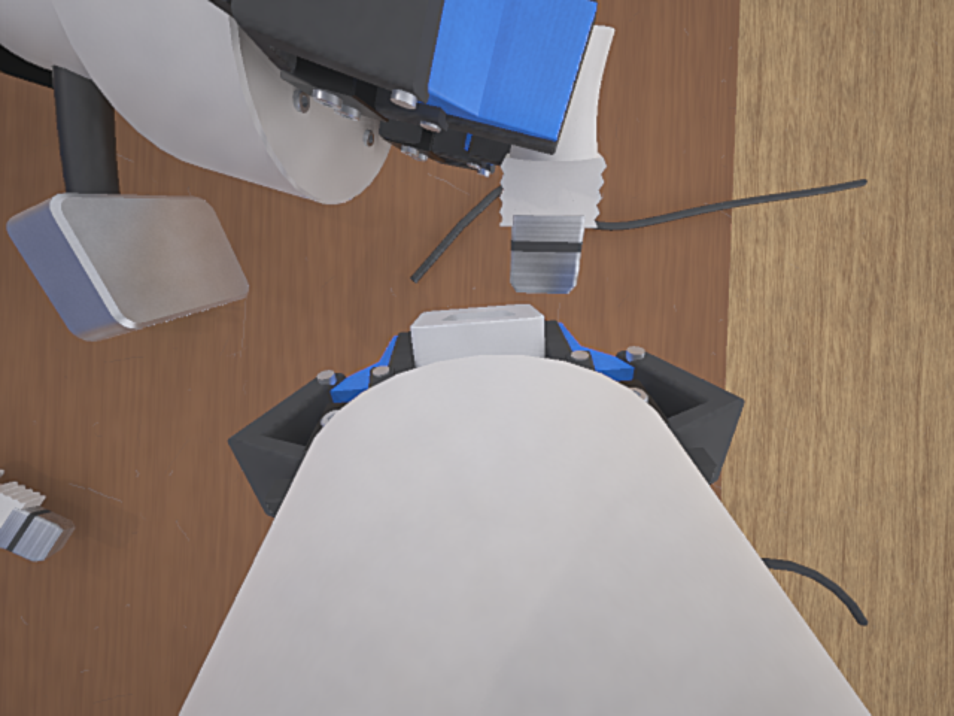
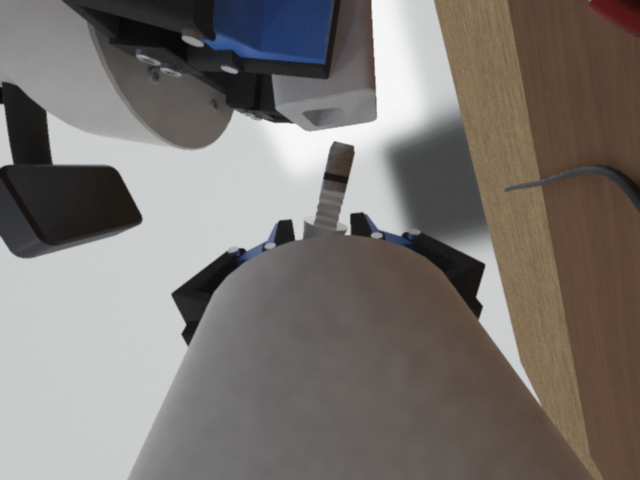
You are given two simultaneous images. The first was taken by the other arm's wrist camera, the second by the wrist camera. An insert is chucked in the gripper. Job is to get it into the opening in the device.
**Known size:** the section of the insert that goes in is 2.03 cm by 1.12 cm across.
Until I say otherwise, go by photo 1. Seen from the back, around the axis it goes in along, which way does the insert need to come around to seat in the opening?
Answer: Counterclockwise
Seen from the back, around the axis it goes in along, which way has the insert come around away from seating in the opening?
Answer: Clockwise
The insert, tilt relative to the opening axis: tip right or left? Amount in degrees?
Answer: Left, 4°
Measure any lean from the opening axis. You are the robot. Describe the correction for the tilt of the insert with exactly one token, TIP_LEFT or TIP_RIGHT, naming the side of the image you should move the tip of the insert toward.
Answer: TIP_RIGHT
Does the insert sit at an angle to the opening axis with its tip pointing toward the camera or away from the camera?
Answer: Away
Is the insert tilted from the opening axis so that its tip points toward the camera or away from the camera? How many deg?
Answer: Away, 19°
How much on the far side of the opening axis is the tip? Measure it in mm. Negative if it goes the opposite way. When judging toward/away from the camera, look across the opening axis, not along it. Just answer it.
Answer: 5
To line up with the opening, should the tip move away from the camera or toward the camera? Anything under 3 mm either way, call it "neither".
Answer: Toward
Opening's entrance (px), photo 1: (478, 315)
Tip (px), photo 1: (542, 287)
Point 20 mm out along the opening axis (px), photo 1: (473, 249)
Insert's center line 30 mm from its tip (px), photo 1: (550, 186)
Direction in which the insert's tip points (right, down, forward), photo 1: [0.02, 0.83, 0.56]
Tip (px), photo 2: (343, 144)
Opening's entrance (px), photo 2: (326, 117)
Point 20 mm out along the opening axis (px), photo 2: (331, 172)
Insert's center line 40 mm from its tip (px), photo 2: (324, 227)
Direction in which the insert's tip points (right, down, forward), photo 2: [0.21, -0.93, -0.29]
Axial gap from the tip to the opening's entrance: 7 mm
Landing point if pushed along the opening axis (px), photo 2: (342, 128)
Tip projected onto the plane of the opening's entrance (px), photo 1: (542, 308)
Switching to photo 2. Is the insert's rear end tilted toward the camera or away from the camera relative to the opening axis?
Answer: Away
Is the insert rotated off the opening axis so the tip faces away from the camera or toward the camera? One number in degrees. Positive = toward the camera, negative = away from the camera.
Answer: 6
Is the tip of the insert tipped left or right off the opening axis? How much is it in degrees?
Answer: Right, 18°
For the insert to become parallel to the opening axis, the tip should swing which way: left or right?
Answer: Left
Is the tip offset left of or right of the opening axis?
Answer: Right
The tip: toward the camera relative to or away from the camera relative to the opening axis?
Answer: Away
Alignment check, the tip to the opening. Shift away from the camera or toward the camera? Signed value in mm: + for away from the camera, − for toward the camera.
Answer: -20
